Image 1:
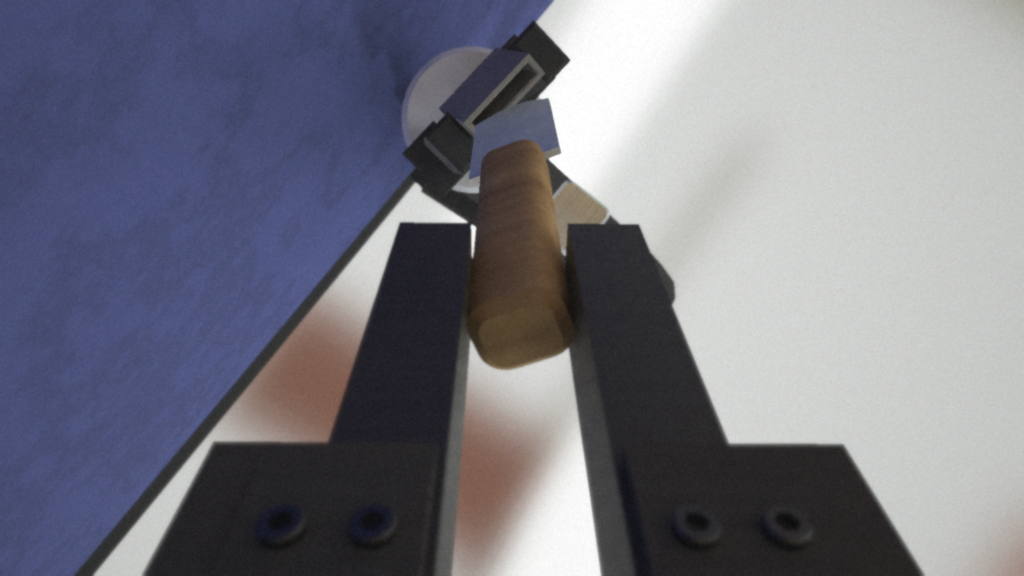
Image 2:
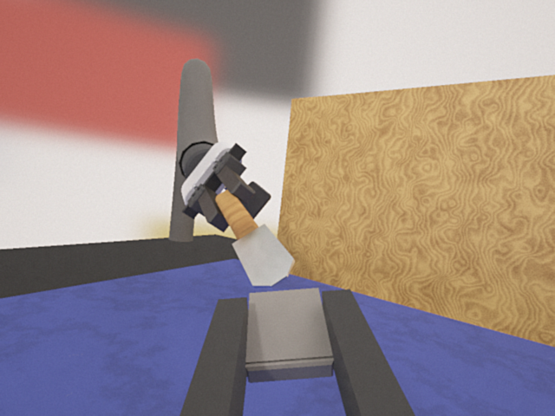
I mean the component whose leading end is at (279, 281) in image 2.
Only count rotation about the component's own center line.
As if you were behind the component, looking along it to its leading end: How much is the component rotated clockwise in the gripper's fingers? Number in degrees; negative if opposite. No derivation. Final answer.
-21.6

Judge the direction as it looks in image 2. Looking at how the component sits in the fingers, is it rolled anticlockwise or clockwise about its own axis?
Clockwise

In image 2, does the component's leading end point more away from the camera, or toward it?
Toward
